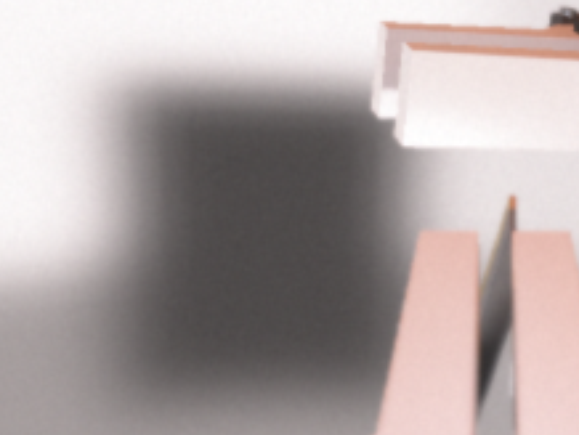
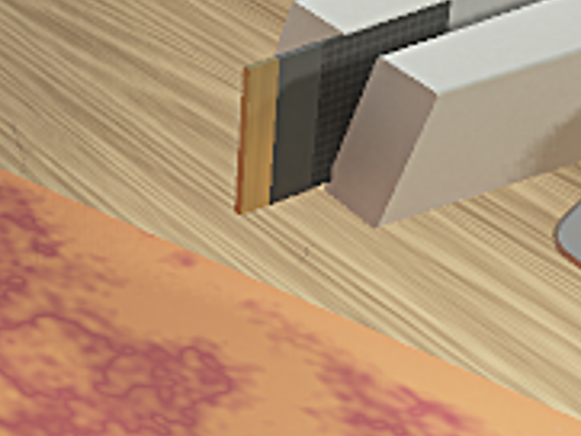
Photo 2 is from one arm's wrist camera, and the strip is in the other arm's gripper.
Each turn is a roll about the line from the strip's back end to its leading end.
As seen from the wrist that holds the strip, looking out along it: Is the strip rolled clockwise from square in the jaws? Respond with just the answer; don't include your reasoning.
Yes

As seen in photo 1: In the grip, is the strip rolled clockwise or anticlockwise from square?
Clockwise

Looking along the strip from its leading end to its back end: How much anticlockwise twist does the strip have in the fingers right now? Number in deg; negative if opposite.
15
